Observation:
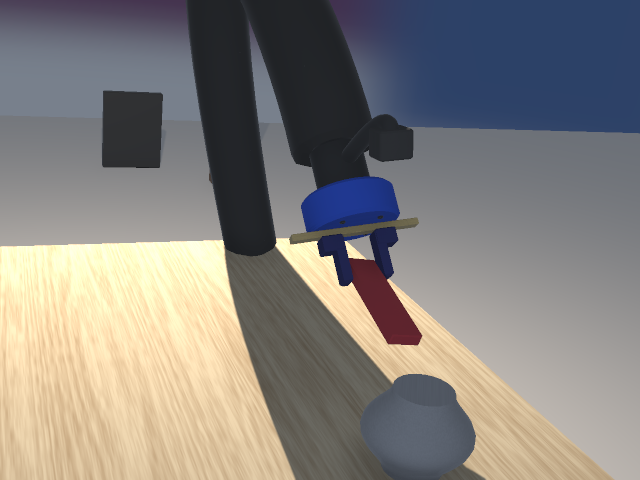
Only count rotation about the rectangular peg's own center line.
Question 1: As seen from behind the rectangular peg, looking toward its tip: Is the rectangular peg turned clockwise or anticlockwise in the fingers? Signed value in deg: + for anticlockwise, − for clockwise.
15
